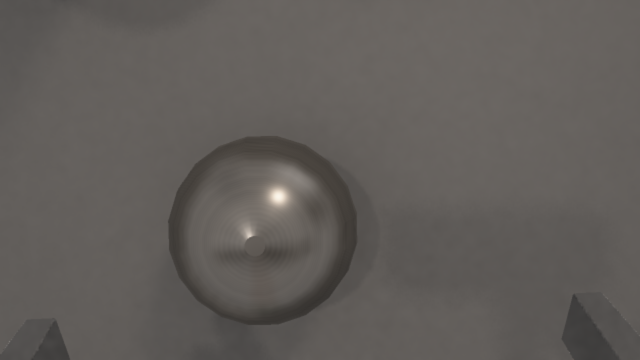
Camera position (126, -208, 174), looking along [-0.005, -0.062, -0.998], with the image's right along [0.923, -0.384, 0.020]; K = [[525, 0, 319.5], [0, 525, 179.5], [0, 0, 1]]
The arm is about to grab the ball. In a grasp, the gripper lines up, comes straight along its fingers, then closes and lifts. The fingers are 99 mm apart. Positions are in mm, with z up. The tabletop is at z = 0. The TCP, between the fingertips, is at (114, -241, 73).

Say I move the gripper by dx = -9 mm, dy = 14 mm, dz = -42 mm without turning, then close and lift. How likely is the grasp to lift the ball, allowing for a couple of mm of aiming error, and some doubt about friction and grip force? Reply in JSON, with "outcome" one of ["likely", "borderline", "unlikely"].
{"outcome": "likely"}

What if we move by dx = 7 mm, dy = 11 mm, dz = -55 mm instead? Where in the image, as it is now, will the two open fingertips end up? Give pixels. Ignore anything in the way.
(156, 232) and (486, 217)

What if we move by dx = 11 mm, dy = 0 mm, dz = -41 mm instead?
(172, 270) and (532, 254)

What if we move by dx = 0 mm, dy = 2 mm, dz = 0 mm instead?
(62, 332) and (565, 308)

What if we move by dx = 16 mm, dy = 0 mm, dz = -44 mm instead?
(190, 262) and (542, 245)

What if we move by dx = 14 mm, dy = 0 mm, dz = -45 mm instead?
(184, 264) and (535, 248)

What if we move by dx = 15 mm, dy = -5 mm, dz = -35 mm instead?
(187, 286) and (561, 268)

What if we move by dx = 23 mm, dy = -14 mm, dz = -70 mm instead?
(243, 275) and (541, 261)
